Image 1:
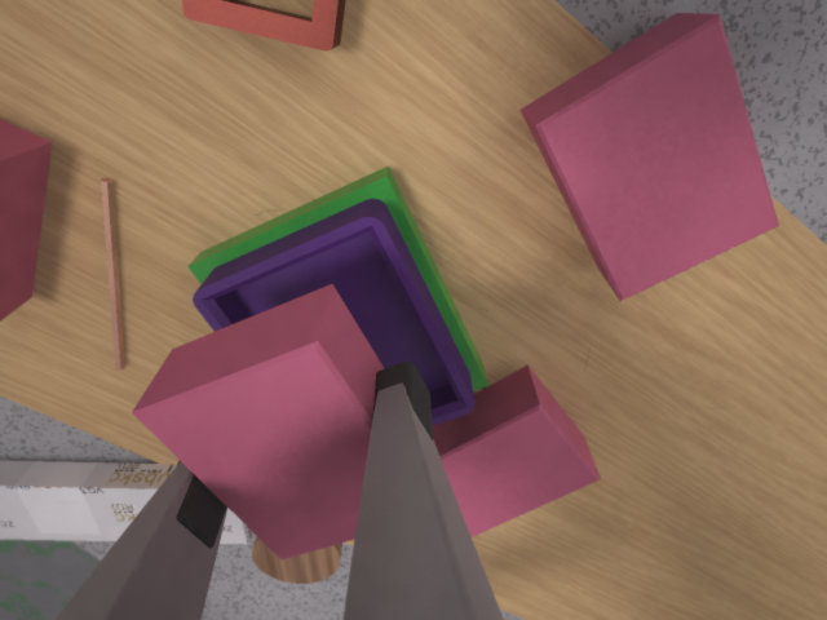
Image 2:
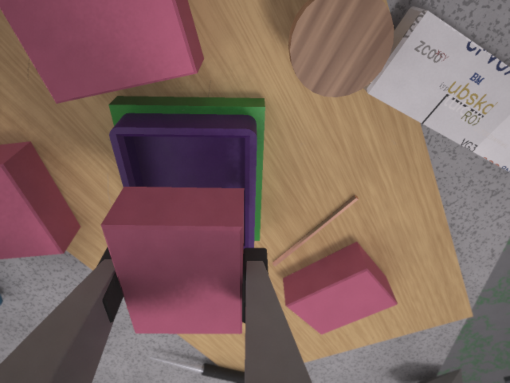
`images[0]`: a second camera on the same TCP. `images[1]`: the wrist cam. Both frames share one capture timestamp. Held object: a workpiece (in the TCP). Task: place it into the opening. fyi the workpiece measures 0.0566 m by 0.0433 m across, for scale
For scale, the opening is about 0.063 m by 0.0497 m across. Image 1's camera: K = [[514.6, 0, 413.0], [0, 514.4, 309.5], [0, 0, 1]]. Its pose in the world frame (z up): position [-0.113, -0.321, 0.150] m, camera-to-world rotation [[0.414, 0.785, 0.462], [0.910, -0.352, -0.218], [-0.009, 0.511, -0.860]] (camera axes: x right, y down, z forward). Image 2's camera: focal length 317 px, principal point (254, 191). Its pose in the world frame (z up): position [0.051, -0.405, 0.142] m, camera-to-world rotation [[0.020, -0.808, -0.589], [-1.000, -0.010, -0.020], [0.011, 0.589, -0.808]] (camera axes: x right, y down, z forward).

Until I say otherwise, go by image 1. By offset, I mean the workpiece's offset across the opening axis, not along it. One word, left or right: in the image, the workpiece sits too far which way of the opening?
left

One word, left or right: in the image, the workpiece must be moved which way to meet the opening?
right

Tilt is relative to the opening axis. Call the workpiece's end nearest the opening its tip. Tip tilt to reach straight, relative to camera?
2° away from the camera.

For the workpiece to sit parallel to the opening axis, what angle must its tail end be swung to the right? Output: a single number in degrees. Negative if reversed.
-1

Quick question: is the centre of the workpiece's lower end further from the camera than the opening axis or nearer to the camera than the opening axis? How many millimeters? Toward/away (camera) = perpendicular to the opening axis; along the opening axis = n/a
nearer, 2 mm

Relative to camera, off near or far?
Near
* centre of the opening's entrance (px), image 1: (342, 356)
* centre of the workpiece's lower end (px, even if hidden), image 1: (312, 399)
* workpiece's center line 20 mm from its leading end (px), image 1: (298, 460)
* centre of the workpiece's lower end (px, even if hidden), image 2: (191, 243)
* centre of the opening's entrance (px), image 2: (191, 200)
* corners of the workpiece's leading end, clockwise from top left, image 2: (127, 187), (241, 189), (241, 287), (151, 286)
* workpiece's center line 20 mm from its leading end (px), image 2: (182, 281)
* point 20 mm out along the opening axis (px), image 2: (184, 230)
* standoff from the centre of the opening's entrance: 23 mm
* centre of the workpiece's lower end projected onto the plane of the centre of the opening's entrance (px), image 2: (198, 208)
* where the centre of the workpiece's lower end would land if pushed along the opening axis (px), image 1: (326, 348)
